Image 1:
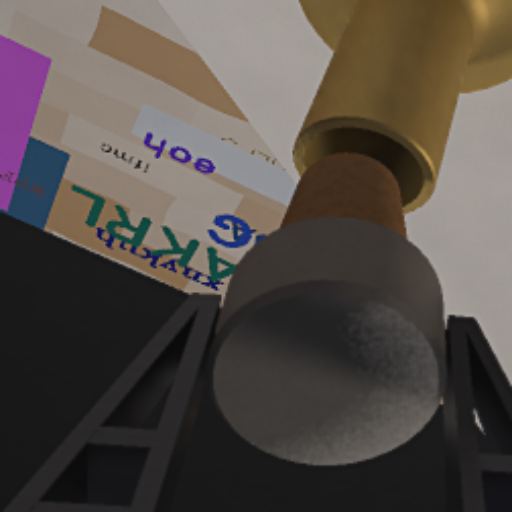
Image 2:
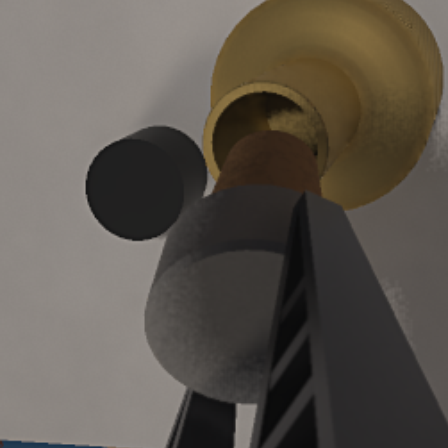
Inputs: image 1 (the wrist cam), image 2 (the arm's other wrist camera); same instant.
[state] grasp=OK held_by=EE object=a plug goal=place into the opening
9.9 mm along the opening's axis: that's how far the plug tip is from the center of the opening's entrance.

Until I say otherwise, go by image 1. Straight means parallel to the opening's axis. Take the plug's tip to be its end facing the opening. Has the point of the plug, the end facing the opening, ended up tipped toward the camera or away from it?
Away from it
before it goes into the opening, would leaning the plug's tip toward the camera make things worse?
no
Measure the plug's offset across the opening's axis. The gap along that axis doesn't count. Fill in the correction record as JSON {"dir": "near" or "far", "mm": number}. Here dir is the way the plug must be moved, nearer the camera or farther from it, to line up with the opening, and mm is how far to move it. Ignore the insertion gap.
{"dir": "far", "mm": 4.6}
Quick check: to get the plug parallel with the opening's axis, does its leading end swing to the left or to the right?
Right
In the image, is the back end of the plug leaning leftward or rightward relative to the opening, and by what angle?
Rightward, 7°
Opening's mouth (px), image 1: (363, 170)
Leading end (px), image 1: (348, 198)
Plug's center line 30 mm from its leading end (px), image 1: (333, 328)
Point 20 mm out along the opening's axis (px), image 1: (330, 267)
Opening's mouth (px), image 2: (264, 145)
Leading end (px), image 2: (271, 170)
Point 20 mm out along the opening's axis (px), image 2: (231, 171)
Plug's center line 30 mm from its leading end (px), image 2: (257, 283)
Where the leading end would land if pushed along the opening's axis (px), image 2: (285, 157)
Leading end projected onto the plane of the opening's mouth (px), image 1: (364, 152)
